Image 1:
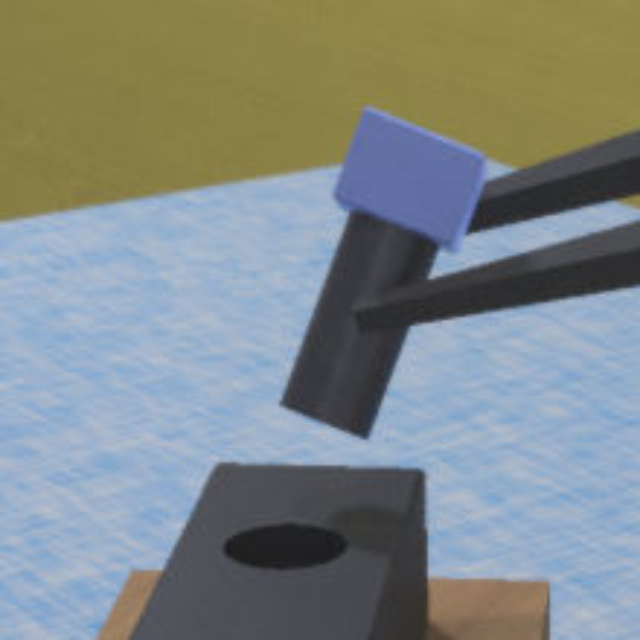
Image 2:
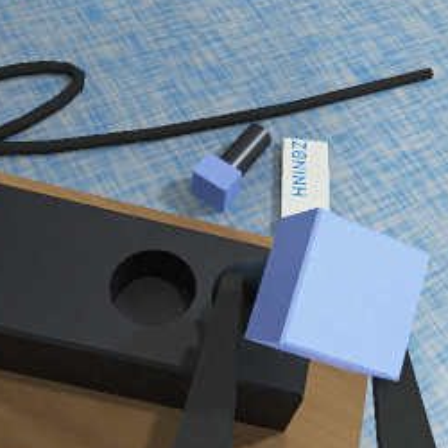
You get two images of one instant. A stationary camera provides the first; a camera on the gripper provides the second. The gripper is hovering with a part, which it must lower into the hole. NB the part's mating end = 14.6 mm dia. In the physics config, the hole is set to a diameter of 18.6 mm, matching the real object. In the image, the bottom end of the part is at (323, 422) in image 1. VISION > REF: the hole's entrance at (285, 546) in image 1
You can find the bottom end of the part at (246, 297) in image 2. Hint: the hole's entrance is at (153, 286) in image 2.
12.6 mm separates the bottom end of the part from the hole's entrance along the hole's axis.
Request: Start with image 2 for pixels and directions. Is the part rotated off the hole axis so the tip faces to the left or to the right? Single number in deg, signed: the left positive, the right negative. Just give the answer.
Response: 16
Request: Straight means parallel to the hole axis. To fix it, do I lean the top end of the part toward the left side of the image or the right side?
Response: Left side
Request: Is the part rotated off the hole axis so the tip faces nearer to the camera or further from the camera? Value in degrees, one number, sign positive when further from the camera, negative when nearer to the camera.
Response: 24
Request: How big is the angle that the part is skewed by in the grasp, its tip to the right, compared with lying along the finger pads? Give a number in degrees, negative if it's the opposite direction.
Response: -25
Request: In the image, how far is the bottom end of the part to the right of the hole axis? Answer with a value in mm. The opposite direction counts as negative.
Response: 19.4
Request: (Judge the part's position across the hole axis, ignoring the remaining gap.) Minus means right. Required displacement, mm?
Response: 19.4 mm
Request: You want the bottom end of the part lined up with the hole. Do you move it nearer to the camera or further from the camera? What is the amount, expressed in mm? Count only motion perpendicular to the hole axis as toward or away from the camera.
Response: 6.7 mm further
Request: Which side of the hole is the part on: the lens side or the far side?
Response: the lens side
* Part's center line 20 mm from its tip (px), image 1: (368, 300)
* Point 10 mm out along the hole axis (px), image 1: (282, 483)
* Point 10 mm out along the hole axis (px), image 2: (152, 265)
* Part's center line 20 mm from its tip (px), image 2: (286, 296)
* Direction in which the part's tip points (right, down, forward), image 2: [-0.43, 0.07, 0.90]
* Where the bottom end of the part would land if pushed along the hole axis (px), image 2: (240, 321)
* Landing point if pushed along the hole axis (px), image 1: (326, 499)
